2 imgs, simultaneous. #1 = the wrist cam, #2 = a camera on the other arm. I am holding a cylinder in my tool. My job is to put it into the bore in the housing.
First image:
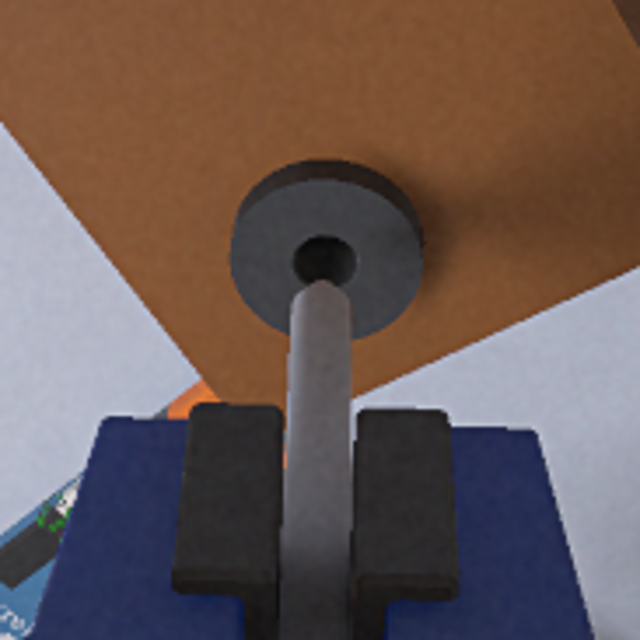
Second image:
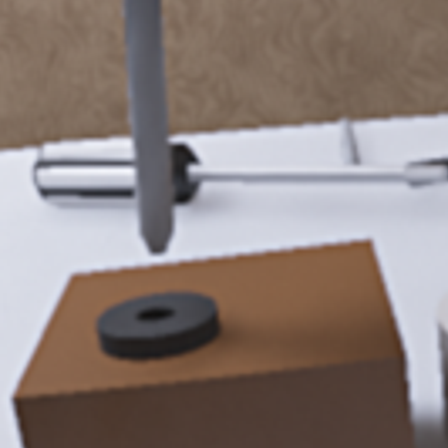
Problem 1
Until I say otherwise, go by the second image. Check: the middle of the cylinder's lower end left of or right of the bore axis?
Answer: right
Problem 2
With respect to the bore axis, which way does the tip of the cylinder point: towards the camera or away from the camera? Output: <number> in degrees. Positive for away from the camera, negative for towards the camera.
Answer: -2
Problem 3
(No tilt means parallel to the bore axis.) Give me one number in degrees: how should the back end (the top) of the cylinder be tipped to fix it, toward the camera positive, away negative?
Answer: +2°
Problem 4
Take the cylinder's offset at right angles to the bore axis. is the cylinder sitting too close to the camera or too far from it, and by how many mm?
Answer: too far from the camera, 1.5 mm
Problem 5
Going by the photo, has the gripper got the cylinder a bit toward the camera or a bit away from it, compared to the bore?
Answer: A bit away from the camera, 1.5 mm.
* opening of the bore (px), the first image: (325, 263)
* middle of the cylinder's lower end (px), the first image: (322, 293)
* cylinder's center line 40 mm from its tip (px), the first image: (314, 608)
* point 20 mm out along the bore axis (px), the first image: (311, 415)
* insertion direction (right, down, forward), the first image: [0.05, -0.66, 0.75]
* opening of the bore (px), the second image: (156, 313)
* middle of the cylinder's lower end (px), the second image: (158, 253)
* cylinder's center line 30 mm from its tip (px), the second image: (142, 9)
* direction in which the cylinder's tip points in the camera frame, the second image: [0.05, 0.97, 0.24]
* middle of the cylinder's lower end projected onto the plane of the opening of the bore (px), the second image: (166, 307)
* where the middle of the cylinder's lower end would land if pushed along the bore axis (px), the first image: (327, 241)
